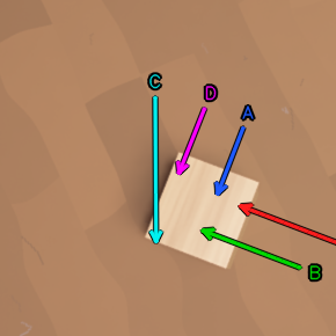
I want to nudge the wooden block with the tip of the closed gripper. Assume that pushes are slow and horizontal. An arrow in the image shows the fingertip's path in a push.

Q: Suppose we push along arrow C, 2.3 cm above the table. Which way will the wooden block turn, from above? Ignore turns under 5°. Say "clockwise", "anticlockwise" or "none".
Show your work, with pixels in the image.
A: The push goes from (155, 97) to (156, 241).
In the image, it goes mostly down.
The center of mass is at (206, 214).
The push's line passes left of the center of mass.
Pushing down, left of the center of mass, turns it counterclockwise.
Answer: anticlockwise
